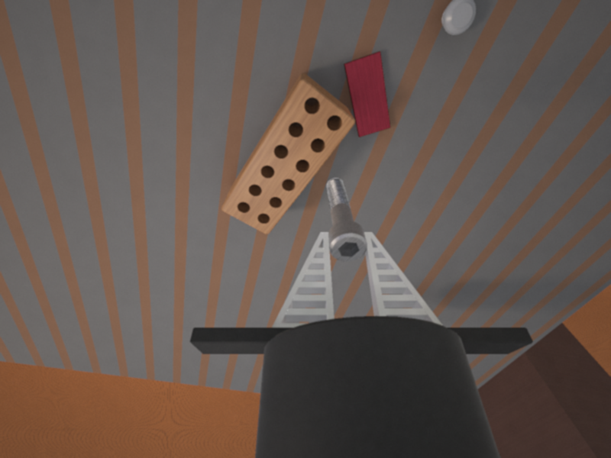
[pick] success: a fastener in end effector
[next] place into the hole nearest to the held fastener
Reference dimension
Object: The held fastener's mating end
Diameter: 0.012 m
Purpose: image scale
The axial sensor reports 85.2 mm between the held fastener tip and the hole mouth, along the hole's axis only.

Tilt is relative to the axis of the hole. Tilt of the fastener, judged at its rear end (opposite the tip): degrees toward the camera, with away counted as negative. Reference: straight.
-3°
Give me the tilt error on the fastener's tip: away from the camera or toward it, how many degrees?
Toward the camera, 3°
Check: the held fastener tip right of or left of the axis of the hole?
right
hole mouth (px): (317, 145)
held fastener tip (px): (335, 185)
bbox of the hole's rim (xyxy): [310, 138, 325, 152]
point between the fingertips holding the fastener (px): (345, 234)
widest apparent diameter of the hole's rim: 15 px
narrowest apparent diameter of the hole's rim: 14 px
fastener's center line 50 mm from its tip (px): (345, 232)
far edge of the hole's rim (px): (319, 152)
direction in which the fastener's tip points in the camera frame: [-0.02, -0.62, 0.78]
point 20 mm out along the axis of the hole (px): (318, 153)
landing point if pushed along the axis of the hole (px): (326, 143)
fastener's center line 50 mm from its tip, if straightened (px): (344, 227)
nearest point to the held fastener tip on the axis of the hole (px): (323, 187)
